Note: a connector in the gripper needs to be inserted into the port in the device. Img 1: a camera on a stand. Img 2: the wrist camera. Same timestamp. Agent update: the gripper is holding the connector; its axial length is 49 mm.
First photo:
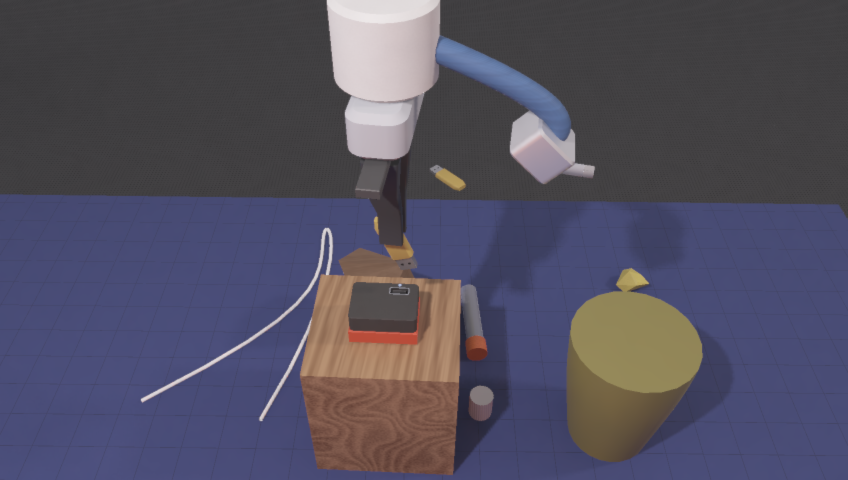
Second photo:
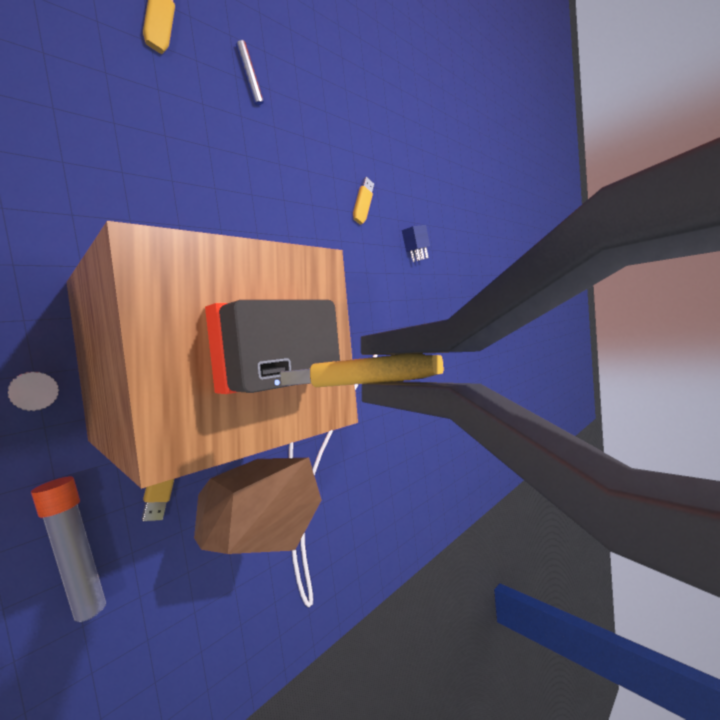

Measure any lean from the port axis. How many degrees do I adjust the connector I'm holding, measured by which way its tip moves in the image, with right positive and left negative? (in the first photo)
-21°
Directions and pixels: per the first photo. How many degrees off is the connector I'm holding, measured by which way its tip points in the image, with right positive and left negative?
21°
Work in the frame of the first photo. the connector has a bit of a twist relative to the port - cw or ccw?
cw
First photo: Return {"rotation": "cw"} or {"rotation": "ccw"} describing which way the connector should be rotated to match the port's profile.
{"rotation": "ccw"}
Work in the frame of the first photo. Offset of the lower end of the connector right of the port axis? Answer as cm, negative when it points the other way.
0.7
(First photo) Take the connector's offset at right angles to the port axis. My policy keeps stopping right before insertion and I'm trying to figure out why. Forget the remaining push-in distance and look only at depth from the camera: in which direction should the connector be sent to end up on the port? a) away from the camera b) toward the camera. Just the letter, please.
b
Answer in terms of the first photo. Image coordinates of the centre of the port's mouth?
(399, 291)
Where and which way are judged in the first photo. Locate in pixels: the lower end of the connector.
(409, 266)
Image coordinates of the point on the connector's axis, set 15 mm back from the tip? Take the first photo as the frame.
(401, 252)
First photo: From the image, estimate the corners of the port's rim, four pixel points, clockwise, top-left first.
(390, 287), (408, 288), (408, 294), (390, 293)
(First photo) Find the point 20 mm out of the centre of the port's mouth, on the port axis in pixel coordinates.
(398, 271)
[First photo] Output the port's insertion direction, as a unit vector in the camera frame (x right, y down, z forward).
[-0.01, 0.72, 0.70]
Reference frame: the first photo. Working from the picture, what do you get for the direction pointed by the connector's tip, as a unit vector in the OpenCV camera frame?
[0.34, 0.65, 0.67]
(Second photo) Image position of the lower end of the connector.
(292, 378)
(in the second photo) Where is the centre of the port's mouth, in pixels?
(275, 368)
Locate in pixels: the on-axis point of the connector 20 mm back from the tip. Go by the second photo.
(345, 373)
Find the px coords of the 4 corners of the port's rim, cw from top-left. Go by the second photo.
(259, 363), (288, 360), (289, 373), (260, 377)
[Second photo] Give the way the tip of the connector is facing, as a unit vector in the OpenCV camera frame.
[-0.89, 0.10, 0.44]
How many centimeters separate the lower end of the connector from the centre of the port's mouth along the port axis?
2.2 cm
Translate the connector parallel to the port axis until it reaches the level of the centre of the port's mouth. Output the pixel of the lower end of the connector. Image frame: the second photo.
(258, 377)
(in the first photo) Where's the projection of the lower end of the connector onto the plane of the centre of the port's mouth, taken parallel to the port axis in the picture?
(409, 288)
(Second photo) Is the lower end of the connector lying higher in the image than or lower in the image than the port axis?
Lower
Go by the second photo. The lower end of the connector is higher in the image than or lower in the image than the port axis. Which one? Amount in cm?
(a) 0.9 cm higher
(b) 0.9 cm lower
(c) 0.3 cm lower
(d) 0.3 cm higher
c
